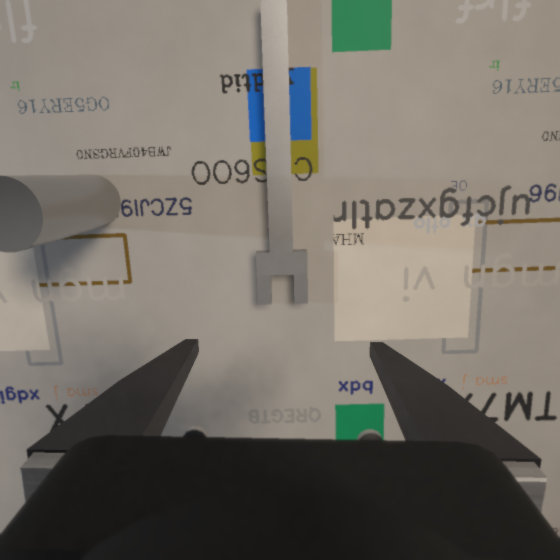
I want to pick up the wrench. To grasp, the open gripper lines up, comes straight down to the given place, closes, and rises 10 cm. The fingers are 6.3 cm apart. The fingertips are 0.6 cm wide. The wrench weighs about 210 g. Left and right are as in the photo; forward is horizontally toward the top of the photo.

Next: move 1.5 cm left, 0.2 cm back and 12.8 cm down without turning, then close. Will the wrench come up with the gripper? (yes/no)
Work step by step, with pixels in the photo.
Open fingertips: (213, 274) and (310, 275)
Their height above the table: 0.5 cm
Way in: clear.
The fingers overlap it by 0.3 cm from their tips.
Width at the pads: 3.2 cm
Once gripped, the pads press on it head-on.
Weight: about 210 g
Center of mass: (279, 176), 6.2 cm horizontally from the middle of where it's gripped
The pads can hold that.
Answer: yes
